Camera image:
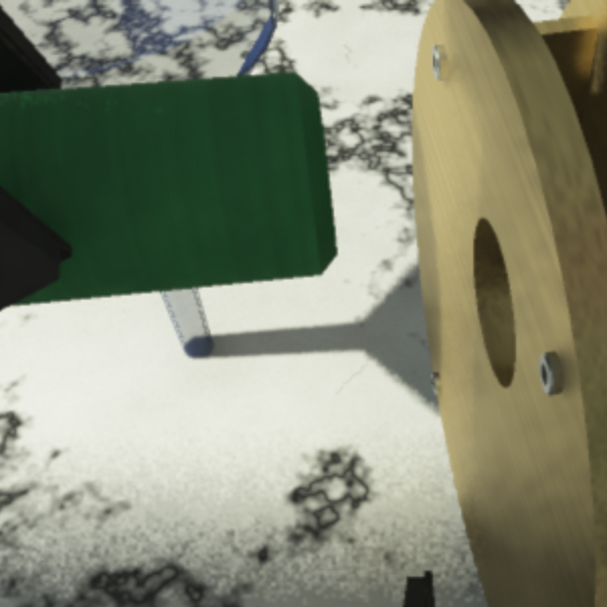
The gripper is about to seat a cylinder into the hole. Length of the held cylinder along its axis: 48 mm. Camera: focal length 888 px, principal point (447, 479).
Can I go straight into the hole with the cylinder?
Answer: Not yet. Tilt the cylinder's tail end 3° toward the bottom of the picture, pivoting on its leading end. Shift the cylinder 17.1 mm toward the bottom of the picture and 17.1 mm further from the camera. Then guide it straight in.
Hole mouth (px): (493, 304)
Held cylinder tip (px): (328, 175)
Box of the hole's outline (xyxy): [473, 217, 515, 388]
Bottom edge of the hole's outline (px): (503, 387)
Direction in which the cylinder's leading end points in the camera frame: [0.99, -0.13, 0.11]
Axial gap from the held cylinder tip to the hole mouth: 19.5 mm
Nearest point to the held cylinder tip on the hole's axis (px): (346, 327)
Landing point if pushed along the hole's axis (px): (507, 151)
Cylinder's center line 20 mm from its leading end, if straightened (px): (134, 202)
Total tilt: 3°
